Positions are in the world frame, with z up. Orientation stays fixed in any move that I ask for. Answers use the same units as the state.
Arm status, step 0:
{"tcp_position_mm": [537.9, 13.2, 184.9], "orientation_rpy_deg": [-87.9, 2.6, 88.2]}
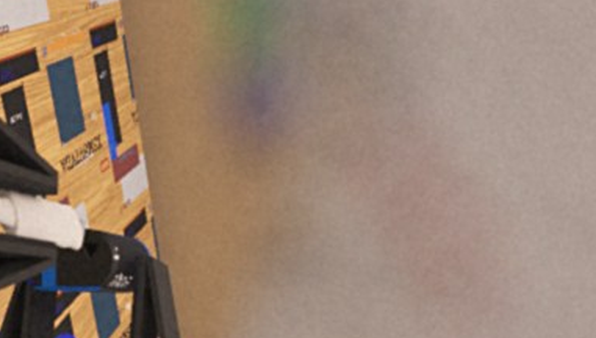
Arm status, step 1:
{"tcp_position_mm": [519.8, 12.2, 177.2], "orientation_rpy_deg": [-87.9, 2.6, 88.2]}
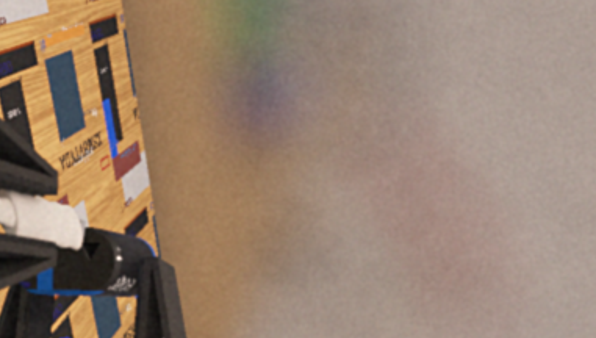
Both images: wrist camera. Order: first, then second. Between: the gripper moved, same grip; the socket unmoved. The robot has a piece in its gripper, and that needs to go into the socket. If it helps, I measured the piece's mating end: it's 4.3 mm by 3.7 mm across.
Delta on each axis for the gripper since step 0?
[-18.1, -1.0, -7.7]
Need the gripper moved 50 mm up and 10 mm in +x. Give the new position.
[529.8, 12.2, 227.2]
